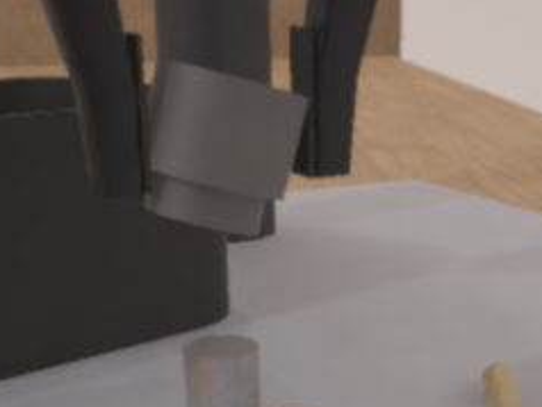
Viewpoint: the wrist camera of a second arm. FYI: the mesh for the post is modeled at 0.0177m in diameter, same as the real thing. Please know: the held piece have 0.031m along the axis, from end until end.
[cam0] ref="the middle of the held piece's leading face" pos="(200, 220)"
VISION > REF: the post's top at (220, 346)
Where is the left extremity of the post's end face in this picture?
(182, 348)
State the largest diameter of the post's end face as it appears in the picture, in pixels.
77 px
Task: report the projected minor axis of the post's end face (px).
24 px
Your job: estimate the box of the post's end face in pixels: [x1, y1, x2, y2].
[182, 335, 258, 358]
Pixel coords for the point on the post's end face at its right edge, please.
(259, 344)
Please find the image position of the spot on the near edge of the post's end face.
(221, 358)
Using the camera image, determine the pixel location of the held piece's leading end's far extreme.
(199, 215)
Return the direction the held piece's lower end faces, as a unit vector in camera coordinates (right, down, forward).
[-0.24, 0.94, 0.25]
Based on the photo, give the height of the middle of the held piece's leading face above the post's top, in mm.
28.9 mm
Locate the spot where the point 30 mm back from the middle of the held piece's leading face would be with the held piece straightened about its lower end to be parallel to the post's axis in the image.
(193, 79)
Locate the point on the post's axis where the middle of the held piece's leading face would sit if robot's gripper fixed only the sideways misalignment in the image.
(215, 221)
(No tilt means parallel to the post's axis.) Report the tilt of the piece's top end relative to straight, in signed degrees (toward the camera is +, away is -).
-6.0°
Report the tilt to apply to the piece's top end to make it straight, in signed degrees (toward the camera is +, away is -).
+6.0°
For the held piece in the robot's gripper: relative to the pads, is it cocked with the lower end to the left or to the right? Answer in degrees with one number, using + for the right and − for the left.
-16.9
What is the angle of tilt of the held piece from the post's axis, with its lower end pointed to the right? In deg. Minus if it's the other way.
-15.8
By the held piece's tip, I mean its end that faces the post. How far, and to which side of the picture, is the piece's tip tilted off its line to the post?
15.8° to the left
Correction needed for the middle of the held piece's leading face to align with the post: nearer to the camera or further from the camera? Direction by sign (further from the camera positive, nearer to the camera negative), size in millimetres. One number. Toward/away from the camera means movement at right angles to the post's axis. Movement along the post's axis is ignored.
-1.8
